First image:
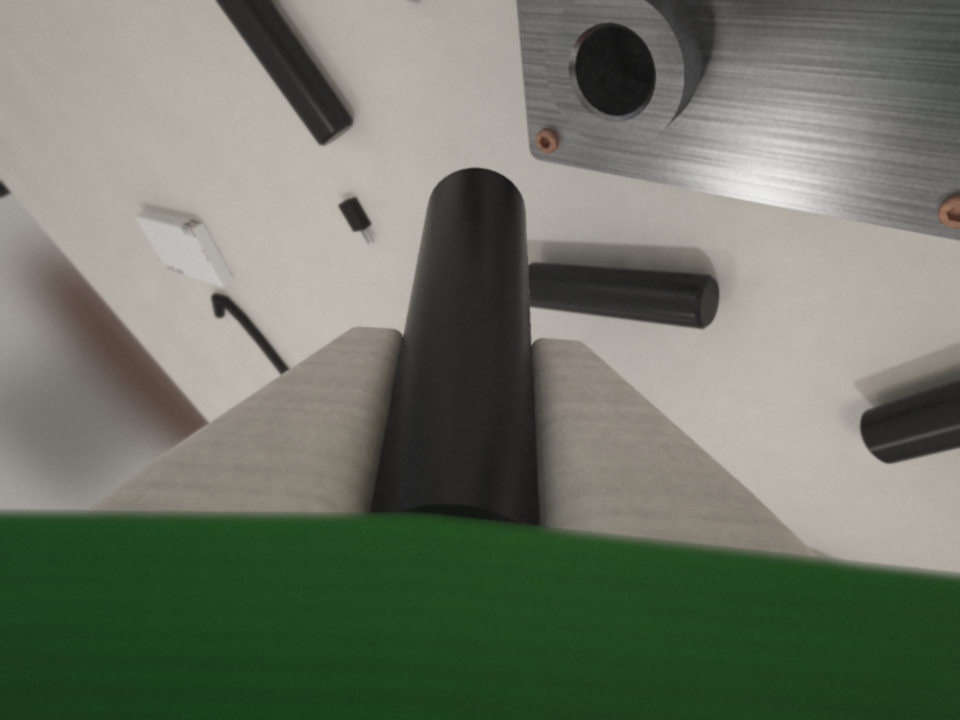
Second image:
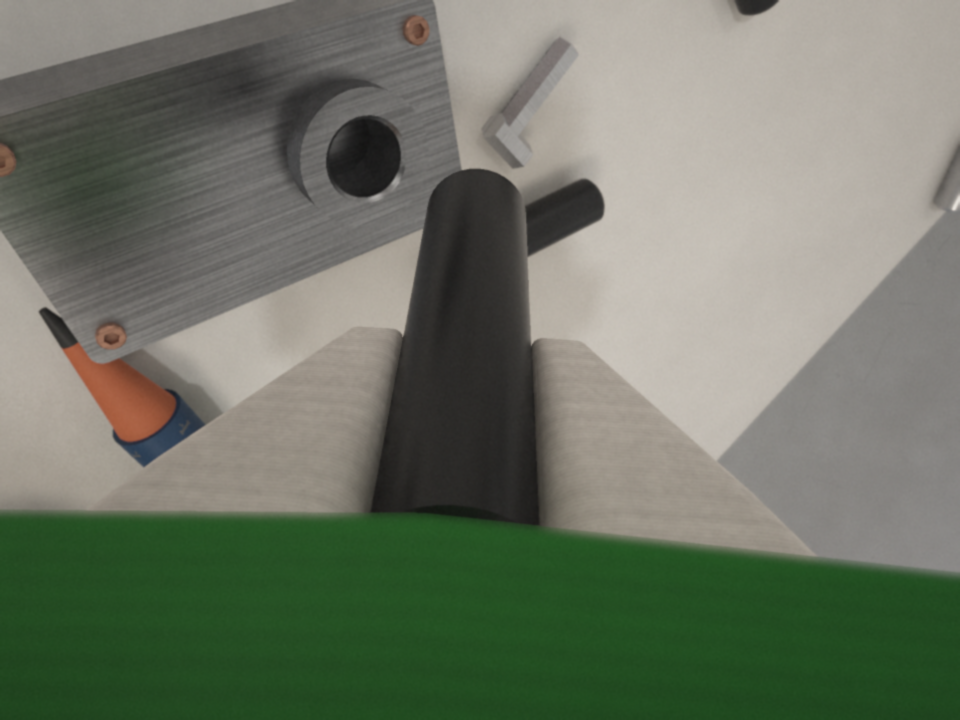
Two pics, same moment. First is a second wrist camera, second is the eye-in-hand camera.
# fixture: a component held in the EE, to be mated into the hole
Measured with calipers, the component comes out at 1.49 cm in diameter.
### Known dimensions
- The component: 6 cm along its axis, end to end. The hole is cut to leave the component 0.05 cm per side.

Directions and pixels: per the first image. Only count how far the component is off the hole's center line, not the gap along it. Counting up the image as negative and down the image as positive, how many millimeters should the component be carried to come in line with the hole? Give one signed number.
-4 mm

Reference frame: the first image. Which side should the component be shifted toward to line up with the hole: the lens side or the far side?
the lens side

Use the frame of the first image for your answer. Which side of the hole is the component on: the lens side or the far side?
the far side

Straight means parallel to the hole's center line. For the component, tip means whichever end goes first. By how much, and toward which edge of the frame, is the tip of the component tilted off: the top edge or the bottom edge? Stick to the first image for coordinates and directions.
20° toward the top edge

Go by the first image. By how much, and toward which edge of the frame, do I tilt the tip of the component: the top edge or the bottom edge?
20° toward the bottom edge

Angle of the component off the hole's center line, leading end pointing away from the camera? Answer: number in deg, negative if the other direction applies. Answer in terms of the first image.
29
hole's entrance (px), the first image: (610, 74)
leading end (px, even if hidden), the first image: (476, 210)
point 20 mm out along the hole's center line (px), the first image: (553, 119)
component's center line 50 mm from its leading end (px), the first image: (458, 473)
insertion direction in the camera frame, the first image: [0.58, -0.61, 0.53]
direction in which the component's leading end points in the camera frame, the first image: [0.03, -0.67, 0.74]
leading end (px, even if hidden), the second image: (476, 211)
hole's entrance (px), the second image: (367, 160)
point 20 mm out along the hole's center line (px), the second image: (413, 191)
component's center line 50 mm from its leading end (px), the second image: (458, 474)
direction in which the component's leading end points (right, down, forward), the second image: [0.03, -0.67, 0.74]
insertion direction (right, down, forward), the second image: [-0.53, -0.50, 0.69]
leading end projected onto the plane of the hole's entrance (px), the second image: (362, 138)
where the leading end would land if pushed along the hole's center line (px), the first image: (610, 99)
